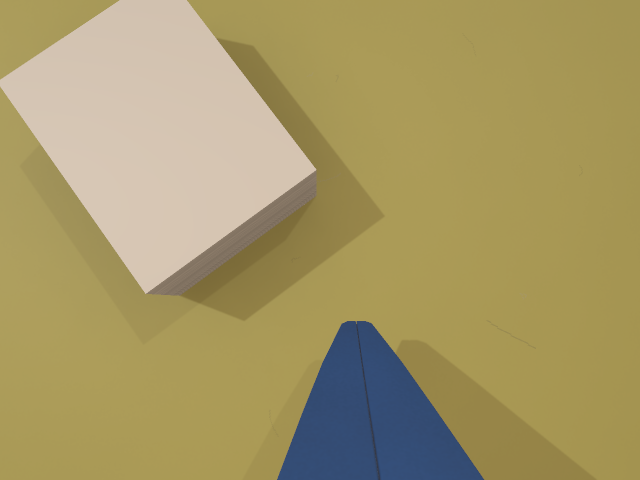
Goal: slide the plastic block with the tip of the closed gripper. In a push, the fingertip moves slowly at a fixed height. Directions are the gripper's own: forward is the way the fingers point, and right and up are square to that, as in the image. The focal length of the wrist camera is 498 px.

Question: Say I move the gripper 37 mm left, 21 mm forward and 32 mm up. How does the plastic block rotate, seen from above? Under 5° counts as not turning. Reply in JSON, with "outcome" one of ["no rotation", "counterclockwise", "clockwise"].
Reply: {"outcome": "no rotation"}
